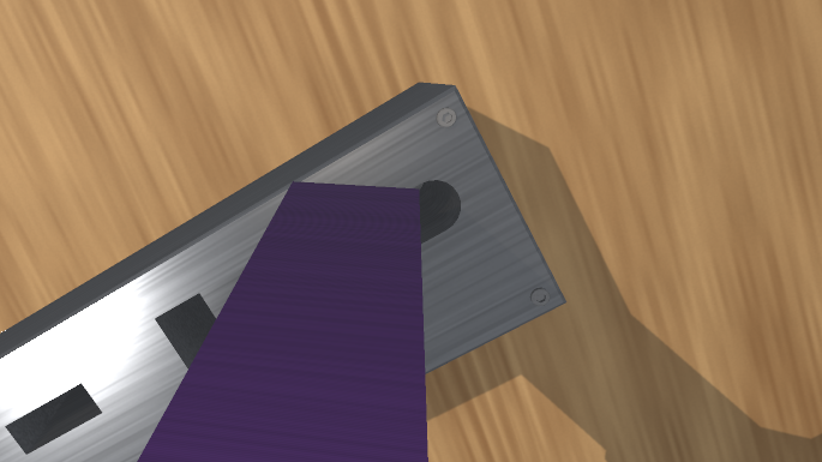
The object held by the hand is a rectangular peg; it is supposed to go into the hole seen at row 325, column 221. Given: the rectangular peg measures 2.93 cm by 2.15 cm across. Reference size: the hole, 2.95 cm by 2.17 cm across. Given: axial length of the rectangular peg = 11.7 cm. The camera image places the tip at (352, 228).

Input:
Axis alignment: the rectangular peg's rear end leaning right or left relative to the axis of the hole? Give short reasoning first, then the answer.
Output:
Tip at (352, 228)
50 mm back along its center line: (330, 320)
If it were straight, that would be at (374, 289)
The difference has a component of 40.4 px left
At about 5.75 px/mm, that's 40.4 / 5.75 = 7.0 mm
Its rear end leans asin(7.0 / 50) = 8° that way, so its tip points right
Answer: Left
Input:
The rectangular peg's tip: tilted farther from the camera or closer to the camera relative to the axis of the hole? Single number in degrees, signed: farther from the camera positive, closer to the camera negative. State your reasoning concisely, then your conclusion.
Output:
Tip at (352, 228)
50 mm back along its center line: (330, 320)
If it were straight, that would be at (374, 289)
The difference has a component of 35.5 px farther from the camera
At about 5.44 px/mm, that's 35.5 / 5.44 = 6.5 mm
Its rear end leans asin(6.5 / 50) = 7° that way, so its tip points closer to the camera
Answer: -7
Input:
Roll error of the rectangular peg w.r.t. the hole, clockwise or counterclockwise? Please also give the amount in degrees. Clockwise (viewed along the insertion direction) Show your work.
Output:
Across its tip, its midline runs from (291, 224) to (414, 233)
Matched to the hole, that would run from (299, 255) to (407, 200)
So it's rolled about 32° clockwise
Answer: Clockwise, 32°
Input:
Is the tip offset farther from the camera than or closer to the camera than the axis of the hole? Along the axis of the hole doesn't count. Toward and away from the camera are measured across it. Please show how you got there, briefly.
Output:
Tip at (352, 228), hole at (221, 325)
Gap along the axis ≈ 11.5 mm
Pushed straight in, it lands at (348, 219)
Its miss has a component of 112.5 px closer to the camera
Scale that way ≈ 3.67 px/mm
Offset = 112.5 / 3.67 = 30.7 mm
Answer: Closer
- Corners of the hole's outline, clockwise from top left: (154, 318), (247, 265), (289, 332), (197, 382)
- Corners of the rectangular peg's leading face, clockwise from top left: (292, 181), (419, 188), (410, 274), (290, 265)
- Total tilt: 11°
